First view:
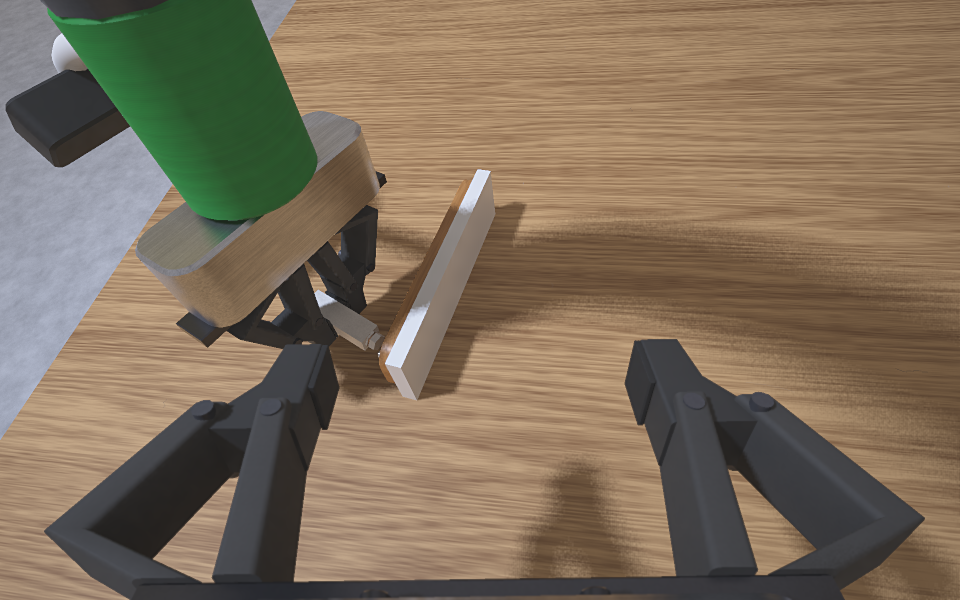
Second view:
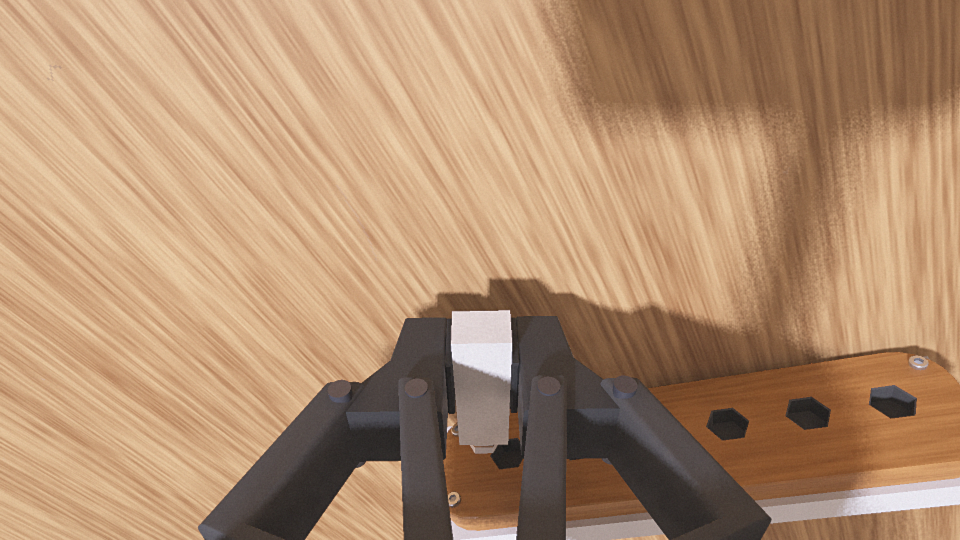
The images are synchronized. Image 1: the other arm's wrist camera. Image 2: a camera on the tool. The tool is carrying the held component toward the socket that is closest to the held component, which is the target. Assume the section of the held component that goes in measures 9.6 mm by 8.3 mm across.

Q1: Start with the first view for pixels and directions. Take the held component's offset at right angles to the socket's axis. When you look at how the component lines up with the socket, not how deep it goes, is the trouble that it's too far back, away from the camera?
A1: No

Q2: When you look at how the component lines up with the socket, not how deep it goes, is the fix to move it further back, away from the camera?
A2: Yes

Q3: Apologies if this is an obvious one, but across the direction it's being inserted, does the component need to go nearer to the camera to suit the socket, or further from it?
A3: further

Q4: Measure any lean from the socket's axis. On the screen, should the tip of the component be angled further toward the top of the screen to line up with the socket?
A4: Yes

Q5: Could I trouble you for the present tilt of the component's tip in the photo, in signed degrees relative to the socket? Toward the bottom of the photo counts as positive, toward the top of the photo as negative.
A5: +16°

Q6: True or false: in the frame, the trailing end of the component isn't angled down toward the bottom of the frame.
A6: True

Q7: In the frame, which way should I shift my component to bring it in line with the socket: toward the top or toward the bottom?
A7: top

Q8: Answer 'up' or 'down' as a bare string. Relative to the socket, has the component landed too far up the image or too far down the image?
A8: down
